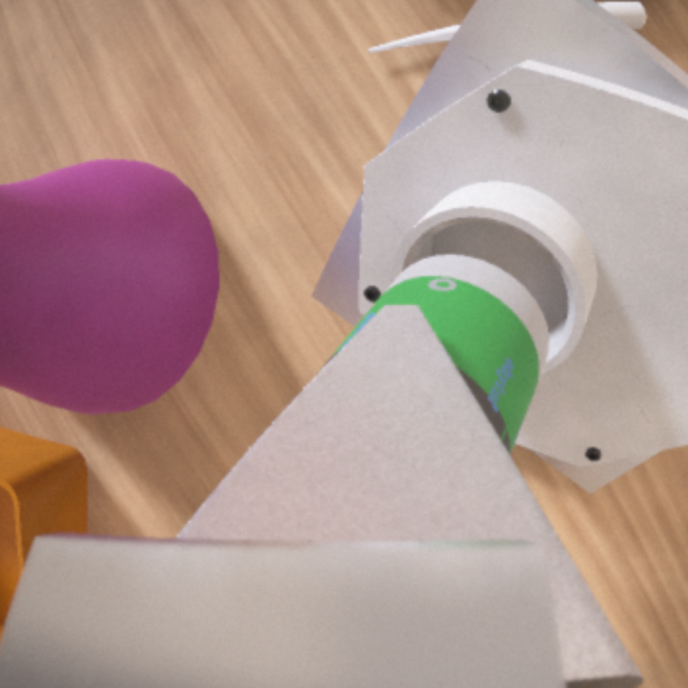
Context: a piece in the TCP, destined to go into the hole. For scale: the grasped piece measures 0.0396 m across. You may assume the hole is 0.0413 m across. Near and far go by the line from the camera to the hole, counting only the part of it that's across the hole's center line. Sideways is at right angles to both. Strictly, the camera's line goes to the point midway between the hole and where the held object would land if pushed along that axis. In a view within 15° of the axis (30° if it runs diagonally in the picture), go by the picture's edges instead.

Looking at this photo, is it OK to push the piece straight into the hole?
Yes. It's lined up and straight, so guide it straight in.
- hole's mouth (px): (484, 300)
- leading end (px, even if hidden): (467, 326)
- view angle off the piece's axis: 40 degrees

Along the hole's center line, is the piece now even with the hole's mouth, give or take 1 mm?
no
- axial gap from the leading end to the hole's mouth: 12.0 mm
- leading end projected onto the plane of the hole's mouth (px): (484, 300)
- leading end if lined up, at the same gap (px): (468, 327)
